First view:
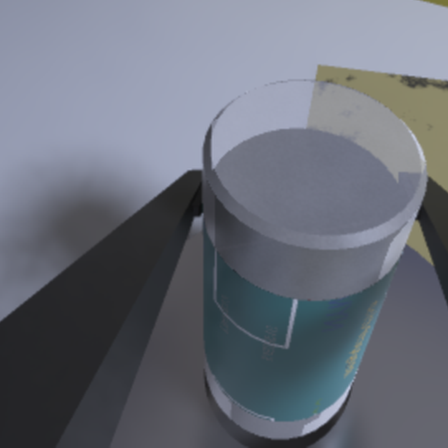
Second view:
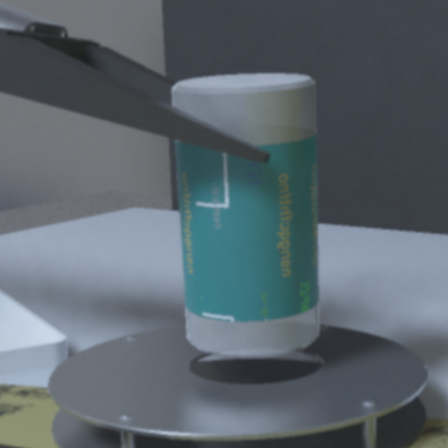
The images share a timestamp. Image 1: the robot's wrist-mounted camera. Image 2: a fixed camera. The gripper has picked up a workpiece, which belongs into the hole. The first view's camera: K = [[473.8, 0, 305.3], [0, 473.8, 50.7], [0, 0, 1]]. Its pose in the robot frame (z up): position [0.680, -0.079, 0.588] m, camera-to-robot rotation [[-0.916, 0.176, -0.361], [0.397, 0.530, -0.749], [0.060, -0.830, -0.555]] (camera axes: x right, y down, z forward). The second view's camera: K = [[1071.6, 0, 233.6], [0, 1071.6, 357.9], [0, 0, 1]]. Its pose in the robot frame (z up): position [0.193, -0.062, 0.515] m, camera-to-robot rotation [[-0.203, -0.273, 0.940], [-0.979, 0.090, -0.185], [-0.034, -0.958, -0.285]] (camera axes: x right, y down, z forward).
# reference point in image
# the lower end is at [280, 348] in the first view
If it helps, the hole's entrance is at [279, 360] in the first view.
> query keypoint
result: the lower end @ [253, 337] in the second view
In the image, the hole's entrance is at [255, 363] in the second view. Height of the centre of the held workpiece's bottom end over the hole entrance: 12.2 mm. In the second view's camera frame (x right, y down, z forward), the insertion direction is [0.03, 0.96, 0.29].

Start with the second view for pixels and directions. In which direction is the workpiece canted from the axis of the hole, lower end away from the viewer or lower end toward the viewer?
Away
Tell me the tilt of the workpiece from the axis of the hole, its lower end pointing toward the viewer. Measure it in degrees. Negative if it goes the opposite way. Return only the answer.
-3
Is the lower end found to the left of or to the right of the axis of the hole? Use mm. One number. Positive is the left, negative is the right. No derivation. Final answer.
+0.7
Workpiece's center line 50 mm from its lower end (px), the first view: [293, 275]
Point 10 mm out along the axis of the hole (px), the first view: [280, 348]
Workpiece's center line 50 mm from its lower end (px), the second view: [249, 227]
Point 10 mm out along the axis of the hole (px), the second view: [255, 342]
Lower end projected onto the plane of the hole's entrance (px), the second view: [254, 363]
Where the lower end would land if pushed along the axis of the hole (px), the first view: [279, 362]
